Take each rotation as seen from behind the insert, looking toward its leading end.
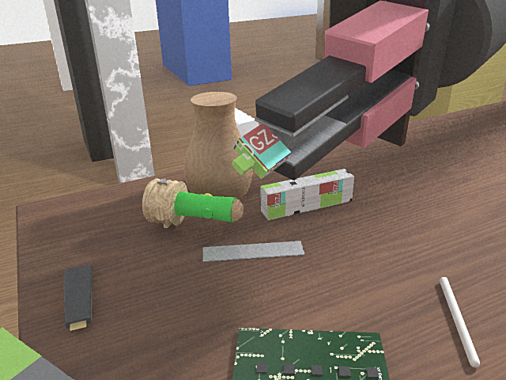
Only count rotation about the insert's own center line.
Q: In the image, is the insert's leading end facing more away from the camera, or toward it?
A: toward
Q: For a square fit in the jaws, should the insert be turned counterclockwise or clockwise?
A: clockwise
